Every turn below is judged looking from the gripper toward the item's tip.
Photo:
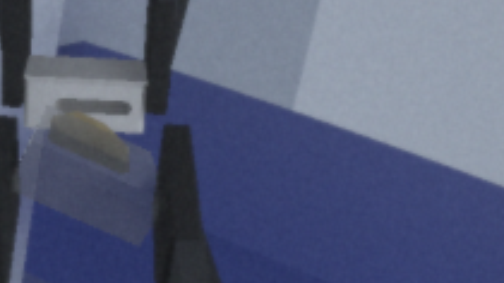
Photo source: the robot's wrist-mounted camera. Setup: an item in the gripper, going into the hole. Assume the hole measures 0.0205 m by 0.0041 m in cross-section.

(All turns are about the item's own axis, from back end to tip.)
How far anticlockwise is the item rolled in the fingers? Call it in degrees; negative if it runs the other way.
-23.9
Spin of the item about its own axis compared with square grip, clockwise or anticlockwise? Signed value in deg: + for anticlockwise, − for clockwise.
-23.9
